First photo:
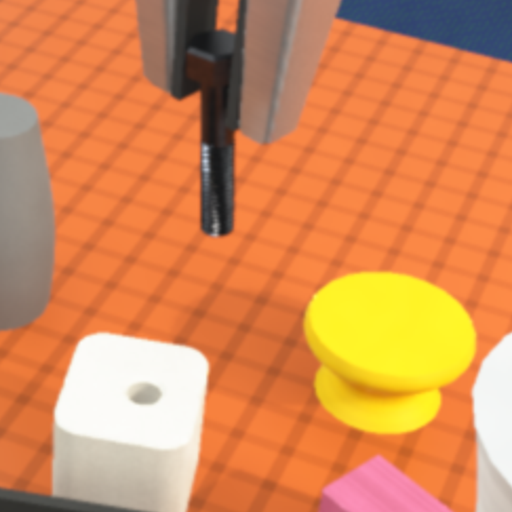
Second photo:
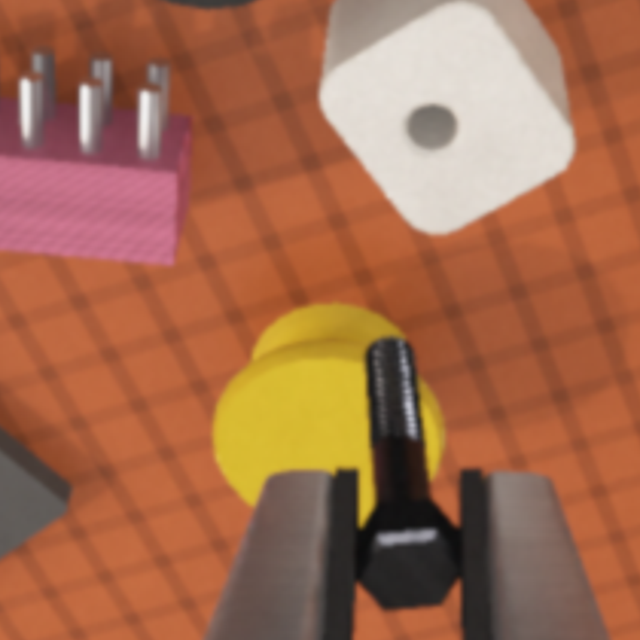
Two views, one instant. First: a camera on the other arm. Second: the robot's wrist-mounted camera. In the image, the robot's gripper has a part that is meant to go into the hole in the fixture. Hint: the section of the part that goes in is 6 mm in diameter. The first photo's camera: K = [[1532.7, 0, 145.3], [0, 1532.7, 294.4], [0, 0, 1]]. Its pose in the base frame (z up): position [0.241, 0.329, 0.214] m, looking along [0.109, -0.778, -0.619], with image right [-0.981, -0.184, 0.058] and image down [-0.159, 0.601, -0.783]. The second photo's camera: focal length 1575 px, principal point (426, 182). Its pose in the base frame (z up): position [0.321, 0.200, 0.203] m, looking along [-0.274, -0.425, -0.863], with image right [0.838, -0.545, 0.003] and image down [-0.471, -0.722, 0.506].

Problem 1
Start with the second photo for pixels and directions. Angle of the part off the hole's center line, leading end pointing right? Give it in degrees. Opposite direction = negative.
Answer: -4
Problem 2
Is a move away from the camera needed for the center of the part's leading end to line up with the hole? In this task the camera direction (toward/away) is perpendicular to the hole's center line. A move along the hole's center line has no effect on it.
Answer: no
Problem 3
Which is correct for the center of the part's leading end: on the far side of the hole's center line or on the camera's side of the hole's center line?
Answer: far side
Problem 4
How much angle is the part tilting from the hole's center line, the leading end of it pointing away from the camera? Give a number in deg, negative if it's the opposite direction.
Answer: 3
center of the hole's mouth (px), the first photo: (144, 390)
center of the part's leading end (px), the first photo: (217, 228)
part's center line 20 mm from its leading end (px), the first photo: (217, 129)
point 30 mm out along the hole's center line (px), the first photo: (154, 261)
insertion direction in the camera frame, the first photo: [-0.06, 0.78, 0.62]
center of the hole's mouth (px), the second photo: (432, 130)
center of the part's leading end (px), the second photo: (389, 356)
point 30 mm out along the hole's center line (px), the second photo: (434, 257)
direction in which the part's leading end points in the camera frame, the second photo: [-0.07, -0.47, 0.88]
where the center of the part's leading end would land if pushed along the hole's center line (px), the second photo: (394, 197)
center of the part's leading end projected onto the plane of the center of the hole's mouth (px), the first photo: (201, 379)
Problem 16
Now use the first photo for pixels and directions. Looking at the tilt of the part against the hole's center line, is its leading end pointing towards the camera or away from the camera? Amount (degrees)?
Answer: 1° towards
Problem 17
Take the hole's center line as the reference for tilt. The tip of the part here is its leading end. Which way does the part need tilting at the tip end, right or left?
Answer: Left
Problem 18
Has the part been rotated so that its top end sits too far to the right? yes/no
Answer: no
